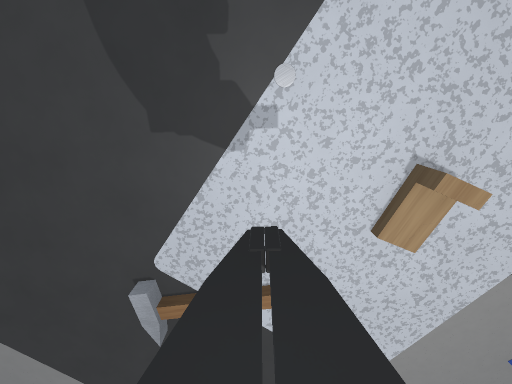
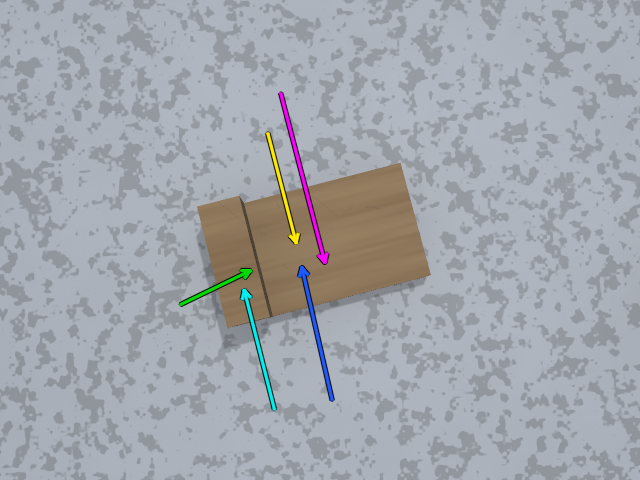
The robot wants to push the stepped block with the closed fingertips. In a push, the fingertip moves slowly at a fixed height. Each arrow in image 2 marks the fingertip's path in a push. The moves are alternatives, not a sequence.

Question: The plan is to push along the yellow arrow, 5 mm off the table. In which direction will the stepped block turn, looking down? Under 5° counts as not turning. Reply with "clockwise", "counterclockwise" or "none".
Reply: none

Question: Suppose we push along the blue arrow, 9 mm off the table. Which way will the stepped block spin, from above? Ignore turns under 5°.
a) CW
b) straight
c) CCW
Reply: b
